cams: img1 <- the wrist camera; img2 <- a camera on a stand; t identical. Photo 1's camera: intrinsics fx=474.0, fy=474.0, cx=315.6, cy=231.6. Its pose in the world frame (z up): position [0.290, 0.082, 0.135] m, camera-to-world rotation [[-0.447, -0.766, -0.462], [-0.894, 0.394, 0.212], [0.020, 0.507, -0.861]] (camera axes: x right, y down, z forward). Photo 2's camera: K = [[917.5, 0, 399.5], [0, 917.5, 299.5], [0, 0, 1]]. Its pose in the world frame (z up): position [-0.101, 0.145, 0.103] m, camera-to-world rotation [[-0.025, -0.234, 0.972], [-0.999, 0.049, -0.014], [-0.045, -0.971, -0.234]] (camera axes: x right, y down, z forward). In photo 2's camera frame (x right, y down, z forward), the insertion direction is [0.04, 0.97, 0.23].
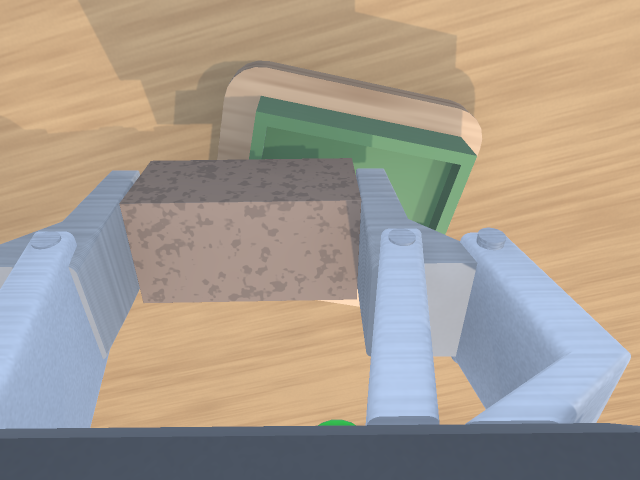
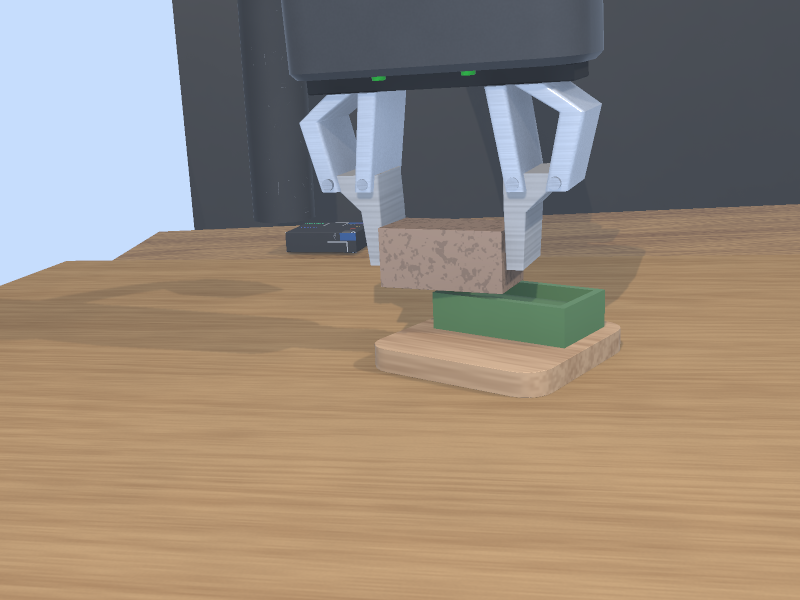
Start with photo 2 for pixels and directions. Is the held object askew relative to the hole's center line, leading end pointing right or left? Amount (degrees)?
0°
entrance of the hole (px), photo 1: (353, 193)
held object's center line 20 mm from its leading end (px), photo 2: (450, 232)
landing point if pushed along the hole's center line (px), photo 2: (452, 288)
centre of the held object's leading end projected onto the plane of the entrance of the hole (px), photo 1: (256, 202)
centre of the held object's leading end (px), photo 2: (452, 283)
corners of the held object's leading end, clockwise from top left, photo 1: (151, 160), (351, 157), (348, 246), (168, 249)
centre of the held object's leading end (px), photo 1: (255, 205)
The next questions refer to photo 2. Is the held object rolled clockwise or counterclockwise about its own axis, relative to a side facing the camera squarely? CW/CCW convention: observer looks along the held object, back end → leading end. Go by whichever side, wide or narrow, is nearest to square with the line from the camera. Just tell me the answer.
clockwise
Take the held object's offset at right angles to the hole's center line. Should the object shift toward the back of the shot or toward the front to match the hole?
Toward the front
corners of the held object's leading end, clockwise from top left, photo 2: (381, 287), (408, 273), (523, 279), (502, 294)
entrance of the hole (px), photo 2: (517, 290)
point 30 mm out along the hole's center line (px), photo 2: (516, 212)
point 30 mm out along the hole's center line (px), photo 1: (366, 256)
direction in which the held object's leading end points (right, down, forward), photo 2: [0.04, 0.97, 0.23]
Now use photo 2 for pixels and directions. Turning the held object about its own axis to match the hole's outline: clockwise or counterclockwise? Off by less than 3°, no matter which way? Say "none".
clockwise
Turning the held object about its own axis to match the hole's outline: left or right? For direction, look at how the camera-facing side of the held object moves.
left
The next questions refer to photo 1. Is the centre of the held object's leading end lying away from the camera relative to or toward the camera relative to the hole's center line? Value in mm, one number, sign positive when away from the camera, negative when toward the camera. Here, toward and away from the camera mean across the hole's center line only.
+3
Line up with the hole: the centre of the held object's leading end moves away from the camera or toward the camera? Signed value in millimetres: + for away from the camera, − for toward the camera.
-3
